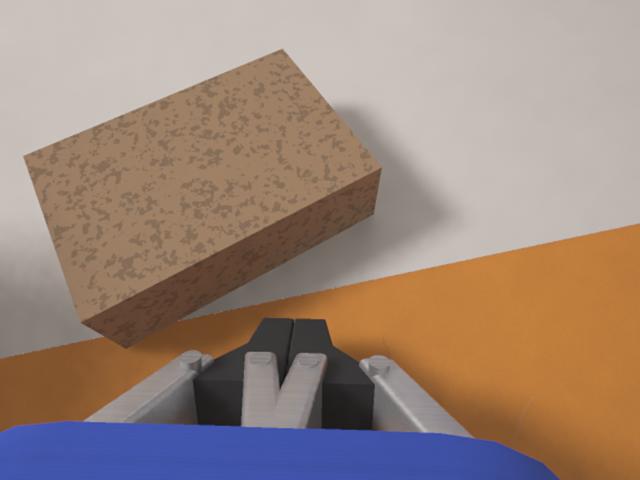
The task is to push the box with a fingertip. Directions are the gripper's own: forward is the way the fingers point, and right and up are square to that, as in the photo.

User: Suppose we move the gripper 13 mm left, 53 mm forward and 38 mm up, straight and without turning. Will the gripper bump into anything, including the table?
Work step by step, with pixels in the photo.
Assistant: Path of the gripper's tip: (294, 346) to (268, 167)
Height above the table: 11 mm to 5 mm
After 21 mm, a finger hits the box at (256, 252).
Answer: Yes

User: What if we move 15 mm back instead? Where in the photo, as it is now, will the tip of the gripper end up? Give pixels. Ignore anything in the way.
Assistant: (289, 382)

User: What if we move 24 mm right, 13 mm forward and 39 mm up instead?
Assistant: (387, 197)
